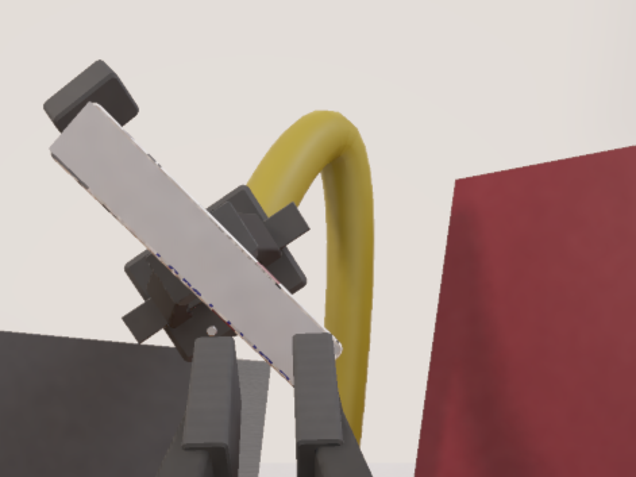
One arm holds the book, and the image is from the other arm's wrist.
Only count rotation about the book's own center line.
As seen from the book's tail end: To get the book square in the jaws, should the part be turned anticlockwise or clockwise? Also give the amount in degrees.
Anticlockwise, 13°
